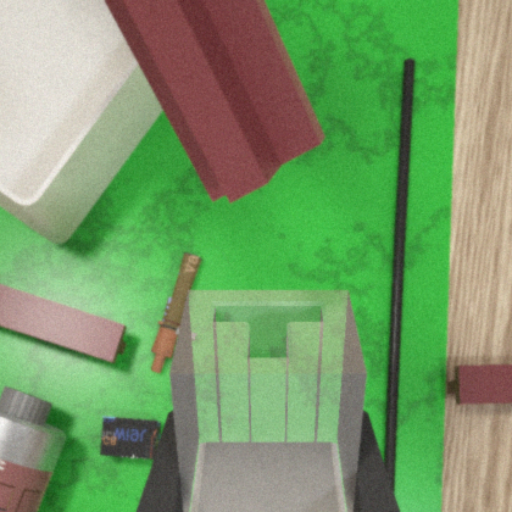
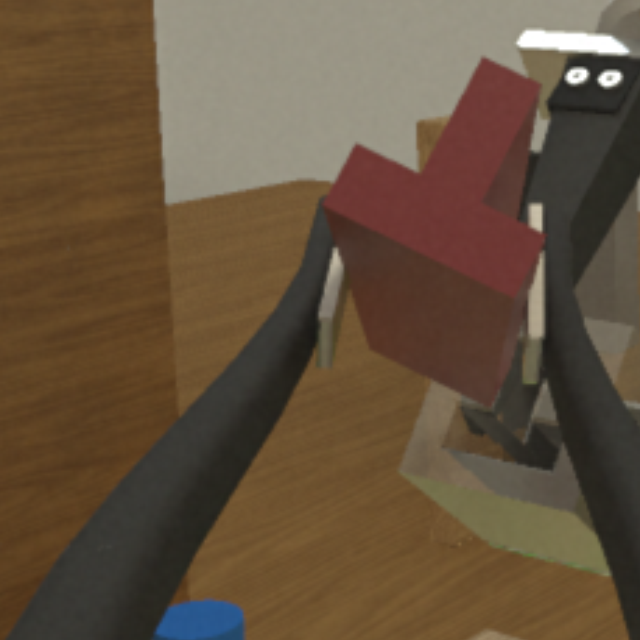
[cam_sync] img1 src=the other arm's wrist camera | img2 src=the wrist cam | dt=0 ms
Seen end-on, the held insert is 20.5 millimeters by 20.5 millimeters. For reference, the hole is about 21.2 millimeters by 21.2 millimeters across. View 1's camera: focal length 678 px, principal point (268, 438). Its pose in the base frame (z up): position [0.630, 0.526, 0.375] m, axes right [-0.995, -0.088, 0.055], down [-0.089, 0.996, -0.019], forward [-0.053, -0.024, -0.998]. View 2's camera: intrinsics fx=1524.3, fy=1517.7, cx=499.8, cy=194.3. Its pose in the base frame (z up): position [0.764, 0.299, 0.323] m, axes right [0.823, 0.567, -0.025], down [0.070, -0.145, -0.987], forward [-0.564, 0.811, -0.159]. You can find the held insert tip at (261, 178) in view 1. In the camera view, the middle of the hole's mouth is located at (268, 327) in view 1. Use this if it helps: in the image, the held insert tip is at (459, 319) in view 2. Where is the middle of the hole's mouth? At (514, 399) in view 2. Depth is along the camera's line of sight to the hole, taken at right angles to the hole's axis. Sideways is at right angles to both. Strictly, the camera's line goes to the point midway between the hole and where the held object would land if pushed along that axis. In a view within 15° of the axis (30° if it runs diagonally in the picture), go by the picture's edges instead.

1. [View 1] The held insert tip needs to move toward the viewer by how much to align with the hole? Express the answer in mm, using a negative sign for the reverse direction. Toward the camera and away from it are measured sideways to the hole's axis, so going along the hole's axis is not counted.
-2

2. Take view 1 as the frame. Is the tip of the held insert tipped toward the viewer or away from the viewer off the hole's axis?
Toward

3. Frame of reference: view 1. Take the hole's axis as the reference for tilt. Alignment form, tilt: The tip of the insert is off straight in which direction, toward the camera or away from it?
The tip is off straight by 9.3° toward the camera.

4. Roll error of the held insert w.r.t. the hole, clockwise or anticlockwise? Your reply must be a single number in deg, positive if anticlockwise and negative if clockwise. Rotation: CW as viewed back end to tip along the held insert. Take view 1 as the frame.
-8.9

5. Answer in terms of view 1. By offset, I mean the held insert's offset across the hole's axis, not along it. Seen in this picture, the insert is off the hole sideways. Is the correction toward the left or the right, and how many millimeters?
Toward the right, 1 mm

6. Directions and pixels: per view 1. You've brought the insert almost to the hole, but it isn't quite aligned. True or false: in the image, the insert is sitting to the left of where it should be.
True

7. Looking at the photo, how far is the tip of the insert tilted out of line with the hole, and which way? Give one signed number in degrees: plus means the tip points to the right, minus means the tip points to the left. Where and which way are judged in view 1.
27.7°

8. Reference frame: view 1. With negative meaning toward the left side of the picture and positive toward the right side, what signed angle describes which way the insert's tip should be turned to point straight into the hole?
-27.7°
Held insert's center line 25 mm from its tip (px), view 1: (180, 16)
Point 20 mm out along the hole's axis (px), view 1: (268, 221)
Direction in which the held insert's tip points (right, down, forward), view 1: [0.46, 0.78, 0.41]
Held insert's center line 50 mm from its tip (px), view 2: (462, 249)
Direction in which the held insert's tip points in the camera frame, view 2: [-0.03, 0.25, 0.97]
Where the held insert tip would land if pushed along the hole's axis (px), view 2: (524, 388)
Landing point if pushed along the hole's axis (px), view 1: (262, 332)

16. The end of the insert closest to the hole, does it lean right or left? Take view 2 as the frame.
It leans left.

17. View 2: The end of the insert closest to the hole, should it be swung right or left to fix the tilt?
It should be swung right.

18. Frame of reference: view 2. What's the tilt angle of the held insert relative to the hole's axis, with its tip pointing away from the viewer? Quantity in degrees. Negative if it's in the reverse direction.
+28.3

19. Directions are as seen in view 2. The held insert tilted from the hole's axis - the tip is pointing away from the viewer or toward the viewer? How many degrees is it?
Away, 28.3 deg
